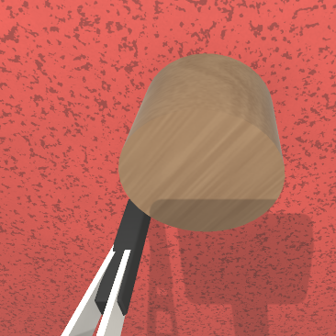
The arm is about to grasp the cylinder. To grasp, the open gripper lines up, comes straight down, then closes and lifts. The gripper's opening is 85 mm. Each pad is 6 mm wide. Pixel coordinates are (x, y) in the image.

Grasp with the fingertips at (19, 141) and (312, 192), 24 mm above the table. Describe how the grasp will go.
It's held firmly, and lifts cleanly.
